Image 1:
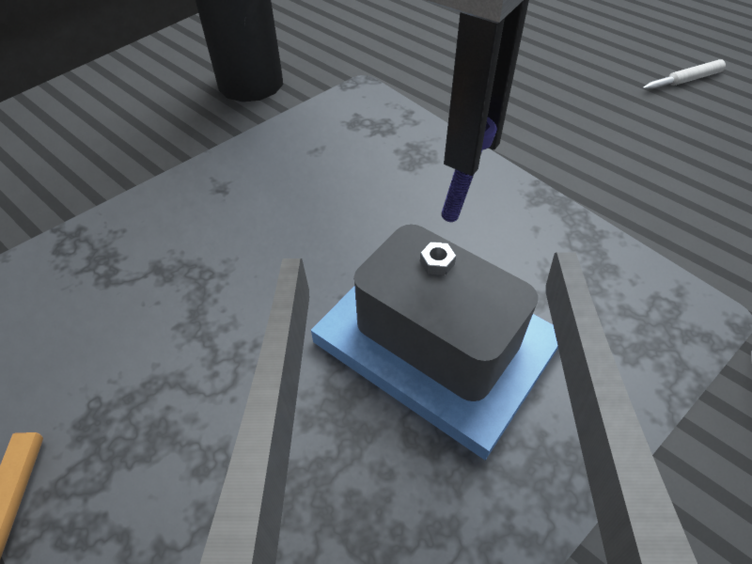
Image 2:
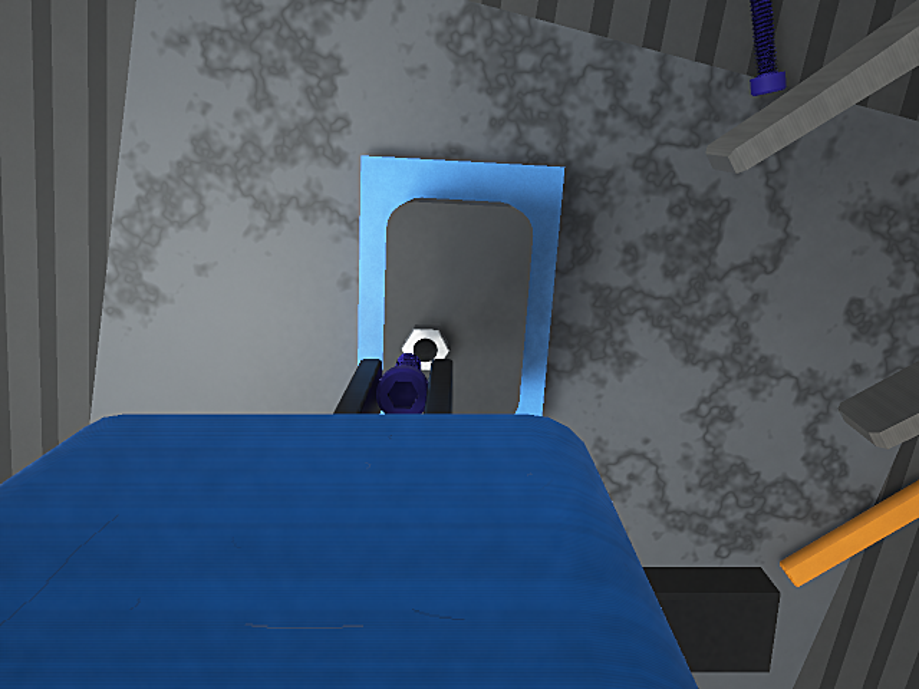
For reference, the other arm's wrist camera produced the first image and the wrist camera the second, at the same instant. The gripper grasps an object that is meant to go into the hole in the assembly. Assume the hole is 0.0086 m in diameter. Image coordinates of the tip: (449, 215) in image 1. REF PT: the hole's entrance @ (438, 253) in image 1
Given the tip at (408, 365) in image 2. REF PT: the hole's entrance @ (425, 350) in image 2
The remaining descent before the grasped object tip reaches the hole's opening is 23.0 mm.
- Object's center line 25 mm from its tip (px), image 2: (406, 376)
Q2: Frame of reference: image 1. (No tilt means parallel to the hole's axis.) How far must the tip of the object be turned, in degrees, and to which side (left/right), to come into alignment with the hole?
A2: 6.9 degrees, right
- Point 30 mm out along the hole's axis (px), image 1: (443, 208)
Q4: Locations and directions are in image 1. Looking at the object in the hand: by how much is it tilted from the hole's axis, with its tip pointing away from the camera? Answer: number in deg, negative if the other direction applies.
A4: +6.5
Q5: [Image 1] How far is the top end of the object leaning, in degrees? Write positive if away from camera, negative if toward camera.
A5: -6.5°
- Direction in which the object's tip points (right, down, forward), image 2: [-0.05, -0.10, 0.99]
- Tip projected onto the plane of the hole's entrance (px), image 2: (413, 346)
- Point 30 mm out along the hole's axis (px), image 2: (420, 376)
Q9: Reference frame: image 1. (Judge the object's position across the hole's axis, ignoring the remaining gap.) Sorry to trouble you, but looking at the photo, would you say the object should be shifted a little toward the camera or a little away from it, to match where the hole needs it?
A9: toward
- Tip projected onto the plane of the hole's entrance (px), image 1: (445, 249)
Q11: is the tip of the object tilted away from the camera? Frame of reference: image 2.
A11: yes
